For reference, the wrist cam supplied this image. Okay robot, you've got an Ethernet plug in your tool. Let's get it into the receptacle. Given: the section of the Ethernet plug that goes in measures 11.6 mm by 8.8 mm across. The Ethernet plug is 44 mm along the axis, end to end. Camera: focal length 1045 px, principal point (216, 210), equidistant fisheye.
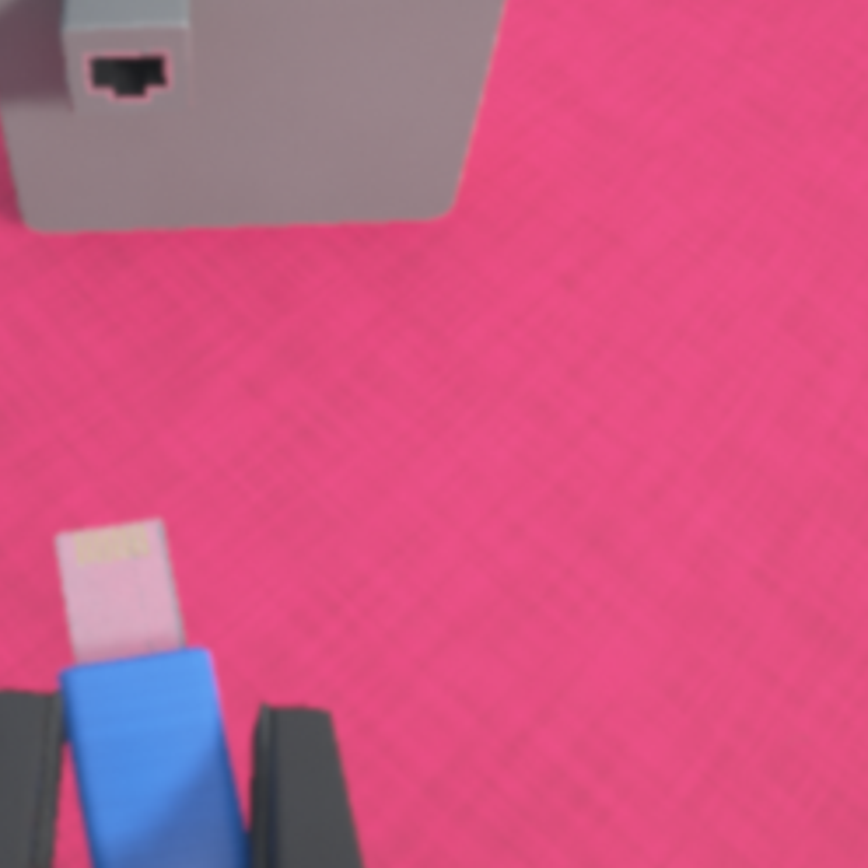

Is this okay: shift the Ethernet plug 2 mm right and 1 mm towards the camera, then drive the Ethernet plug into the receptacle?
No. Swing the Ethernet plug's tail end 9° left and 6° towards the camera, pivoting on its tip. Roll it 4° counterclockwise, as seen from its tail end. Then make that move, and push it straight in.
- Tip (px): (108, 533)
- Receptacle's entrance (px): (128, 71)
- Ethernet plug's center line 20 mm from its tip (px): (140, 709)
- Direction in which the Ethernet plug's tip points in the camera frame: [-0.20, -0.82, 0.53]
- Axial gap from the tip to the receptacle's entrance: 73 mm
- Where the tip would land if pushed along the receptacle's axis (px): (117, 75)
